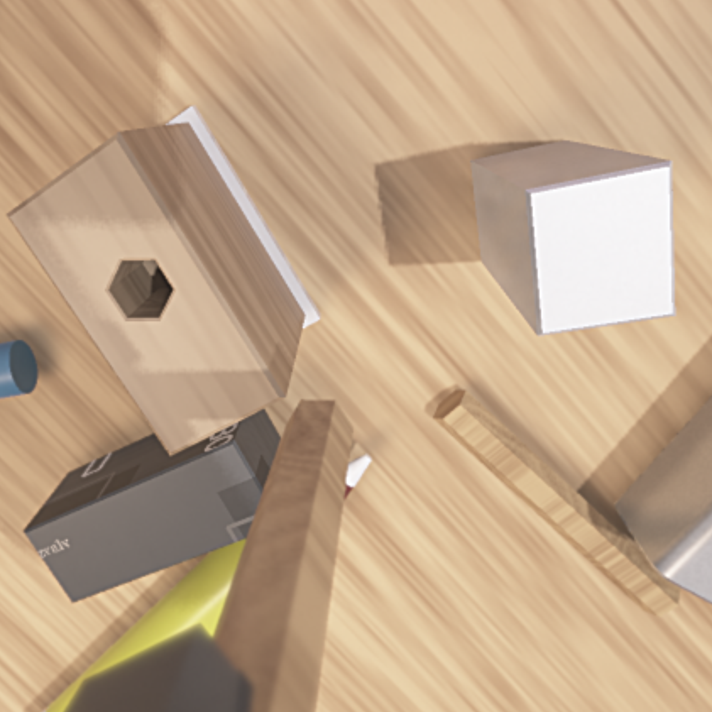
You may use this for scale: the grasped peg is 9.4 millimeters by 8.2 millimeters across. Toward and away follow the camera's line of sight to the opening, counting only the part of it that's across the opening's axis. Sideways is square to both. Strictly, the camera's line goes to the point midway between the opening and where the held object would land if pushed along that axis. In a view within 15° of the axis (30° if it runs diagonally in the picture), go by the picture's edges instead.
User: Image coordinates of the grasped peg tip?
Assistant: (319, 426)

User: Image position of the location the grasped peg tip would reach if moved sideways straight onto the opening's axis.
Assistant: (115, 311)

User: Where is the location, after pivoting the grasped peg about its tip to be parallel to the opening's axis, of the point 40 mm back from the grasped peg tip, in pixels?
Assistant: (296, 617)

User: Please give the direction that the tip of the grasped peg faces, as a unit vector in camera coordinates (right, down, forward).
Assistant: [0.25, -0.35, 0.90]

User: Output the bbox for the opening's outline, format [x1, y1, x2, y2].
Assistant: [109, 260, 171, 318]

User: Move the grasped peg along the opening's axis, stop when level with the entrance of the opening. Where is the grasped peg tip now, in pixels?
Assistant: (323, 394)

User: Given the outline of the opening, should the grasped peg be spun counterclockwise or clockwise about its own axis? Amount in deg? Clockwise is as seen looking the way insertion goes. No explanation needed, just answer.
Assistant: Clockwise, 2 degrees

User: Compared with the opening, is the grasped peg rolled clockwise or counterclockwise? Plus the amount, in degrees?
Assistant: Counterclockwise, 2 degrees

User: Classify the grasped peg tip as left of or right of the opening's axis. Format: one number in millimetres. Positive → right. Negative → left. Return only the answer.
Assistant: 32

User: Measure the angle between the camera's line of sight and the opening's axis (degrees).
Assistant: 22 degrees

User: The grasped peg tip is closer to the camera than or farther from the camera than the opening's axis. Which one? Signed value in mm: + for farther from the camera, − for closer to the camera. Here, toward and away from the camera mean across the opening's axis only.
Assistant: 1

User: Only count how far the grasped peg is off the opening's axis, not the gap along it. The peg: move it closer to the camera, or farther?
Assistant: Closer

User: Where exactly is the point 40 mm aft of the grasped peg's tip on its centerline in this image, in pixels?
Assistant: (274, 613)

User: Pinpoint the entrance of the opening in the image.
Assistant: (140, 290)
